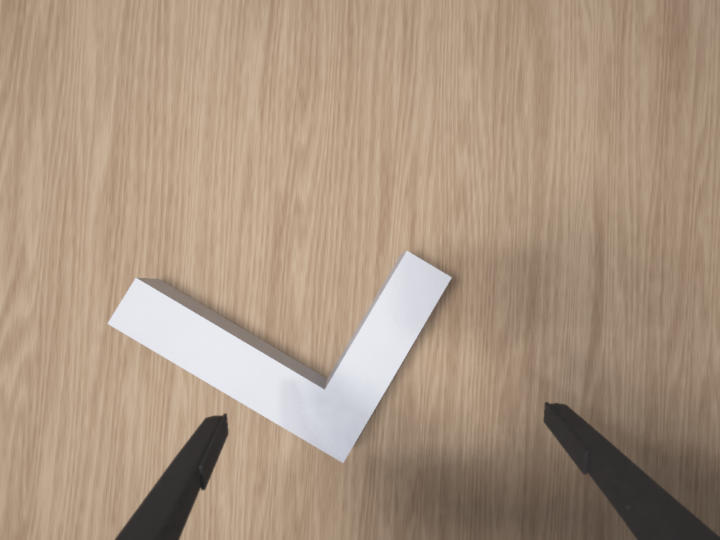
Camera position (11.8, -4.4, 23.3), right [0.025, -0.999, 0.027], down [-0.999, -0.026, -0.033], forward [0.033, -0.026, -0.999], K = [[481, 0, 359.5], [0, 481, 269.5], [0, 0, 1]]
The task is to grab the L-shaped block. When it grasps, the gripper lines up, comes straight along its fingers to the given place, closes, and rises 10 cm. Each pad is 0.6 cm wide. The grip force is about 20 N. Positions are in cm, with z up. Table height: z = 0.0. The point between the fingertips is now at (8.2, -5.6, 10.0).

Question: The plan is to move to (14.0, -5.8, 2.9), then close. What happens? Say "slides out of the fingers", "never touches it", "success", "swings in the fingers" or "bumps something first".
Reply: never touches it

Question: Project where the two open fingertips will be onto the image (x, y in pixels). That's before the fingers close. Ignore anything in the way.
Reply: (278, 238) and (481, 233)

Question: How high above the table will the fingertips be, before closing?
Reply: 2.9 cm
